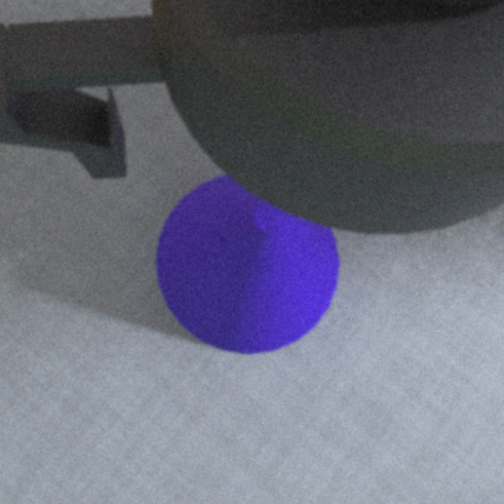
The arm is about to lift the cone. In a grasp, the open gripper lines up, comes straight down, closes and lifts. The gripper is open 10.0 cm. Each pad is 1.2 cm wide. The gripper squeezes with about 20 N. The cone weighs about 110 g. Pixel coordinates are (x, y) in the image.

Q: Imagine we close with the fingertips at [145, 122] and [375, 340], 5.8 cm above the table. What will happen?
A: It's held firmly, and lifts cleanly.
